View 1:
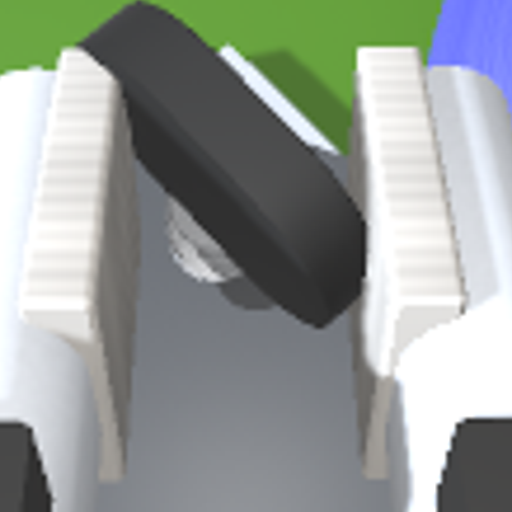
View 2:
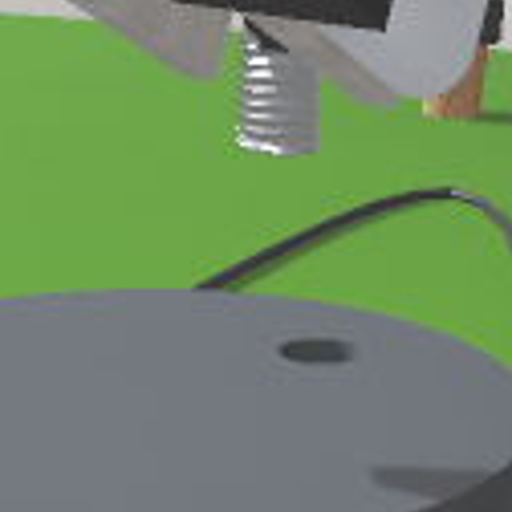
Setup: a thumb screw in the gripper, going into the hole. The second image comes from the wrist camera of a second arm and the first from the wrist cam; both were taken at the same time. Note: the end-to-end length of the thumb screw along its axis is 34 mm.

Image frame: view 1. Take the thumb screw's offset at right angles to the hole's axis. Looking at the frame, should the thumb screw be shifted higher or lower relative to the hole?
Higher

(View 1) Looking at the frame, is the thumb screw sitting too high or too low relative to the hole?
Too low

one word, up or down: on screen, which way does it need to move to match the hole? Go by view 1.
up

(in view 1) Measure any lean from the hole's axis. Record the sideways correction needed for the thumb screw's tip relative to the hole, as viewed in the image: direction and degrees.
Right, 3°

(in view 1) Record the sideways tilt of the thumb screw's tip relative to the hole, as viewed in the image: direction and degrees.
Left, 3°

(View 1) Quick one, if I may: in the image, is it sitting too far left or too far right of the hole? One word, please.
left

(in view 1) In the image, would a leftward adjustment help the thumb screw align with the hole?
No

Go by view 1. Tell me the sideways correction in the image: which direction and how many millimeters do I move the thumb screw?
Right, 4 mm
